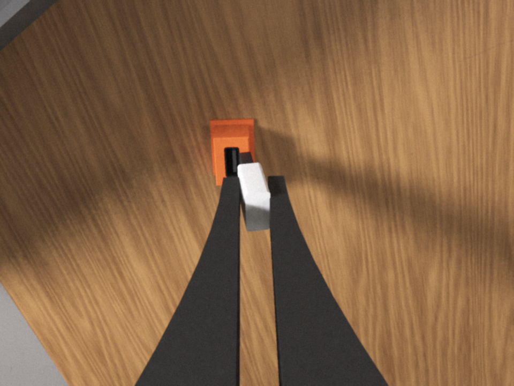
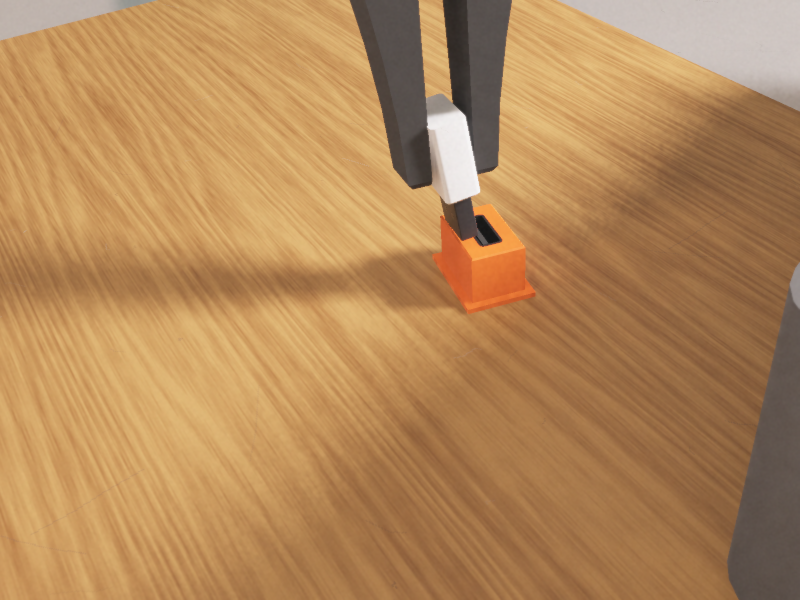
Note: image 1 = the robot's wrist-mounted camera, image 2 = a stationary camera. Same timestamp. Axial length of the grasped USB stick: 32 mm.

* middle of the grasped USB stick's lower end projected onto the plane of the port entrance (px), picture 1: (245, 162)
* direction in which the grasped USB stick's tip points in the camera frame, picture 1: [-0.16, -0.56, 0.81]
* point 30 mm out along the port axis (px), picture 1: (230, 202)
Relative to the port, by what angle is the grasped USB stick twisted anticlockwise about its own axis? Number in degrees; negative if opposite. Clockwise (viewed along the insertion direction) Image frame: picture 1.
0
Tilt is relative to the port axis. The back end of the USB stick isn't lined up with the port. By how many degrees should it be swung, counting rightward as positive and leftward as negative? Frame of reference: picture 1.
-8°
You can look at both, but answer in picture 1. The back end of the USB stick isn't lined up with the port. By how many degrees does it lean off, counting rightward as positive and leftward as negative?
+8°
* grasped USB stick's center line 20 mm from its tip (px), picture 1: (252, 193)
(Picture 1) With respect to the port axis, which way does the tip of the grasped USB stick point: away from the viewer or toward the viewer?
toward
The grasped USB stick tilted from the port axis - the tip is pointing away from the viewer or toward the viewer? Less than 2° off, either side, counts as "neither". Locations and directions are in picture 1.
toward
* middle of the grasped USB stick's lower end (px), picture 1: (245, 164)
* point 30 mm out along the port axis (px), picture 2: (479, 120)
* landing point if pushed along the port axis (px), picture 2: (461, 234)
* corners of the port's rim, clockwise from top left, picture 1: (225, 148), (237, 148), (238, 175), (227, 176)
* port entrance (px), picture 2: (481, 230)
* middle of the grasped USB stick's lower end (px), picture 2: (461, 227)
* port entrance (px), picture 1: (232, 162)
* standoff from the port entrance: 2.1 mm
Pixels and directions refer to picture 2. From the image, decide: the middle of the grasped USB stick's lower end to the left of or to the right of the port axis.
left
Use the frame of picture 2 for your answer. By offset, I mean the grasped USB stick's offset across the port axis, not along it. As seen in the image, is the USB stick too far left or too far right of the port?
Too far left
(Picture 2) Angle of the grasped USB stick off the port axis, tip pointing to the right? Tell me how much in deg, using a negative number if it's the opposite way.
9
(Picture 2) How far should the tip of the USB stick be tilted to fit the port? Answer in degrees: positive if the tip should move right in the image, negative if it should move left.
-9°
